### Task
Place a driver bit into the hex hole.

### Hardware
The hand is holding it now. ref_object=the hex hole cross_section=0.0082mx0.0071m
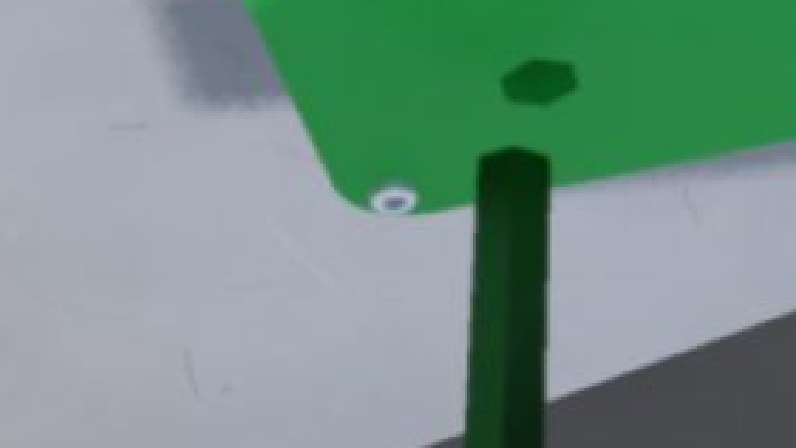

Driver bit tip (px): [514, 163]
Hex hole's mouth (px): [539, 82]
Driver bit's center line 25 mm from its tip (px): [505, 420]
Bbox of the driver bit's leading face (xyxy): [483, 146, 545, 180]
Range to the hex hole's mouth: 18.3 cm
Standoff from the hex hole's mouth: 7.8 mm
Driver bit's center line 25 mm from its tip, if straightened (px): [548, 410]
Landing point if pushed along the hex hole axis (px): [505, 95]
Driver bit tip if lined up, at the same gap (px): [550, 151]
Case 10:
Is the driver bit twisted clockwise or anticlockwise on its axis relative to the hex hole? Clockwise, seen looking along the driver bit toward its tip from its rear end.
Clockwise
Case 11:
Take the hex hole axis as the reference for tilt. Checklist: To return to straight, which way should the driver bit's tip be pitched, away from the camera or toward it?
The tip should be pitched 3° away from the camera.
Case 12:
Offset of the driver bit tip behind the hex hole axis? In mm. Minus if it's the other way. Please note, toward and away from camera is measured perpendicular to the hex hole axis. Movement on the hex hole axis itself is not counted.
+1.2
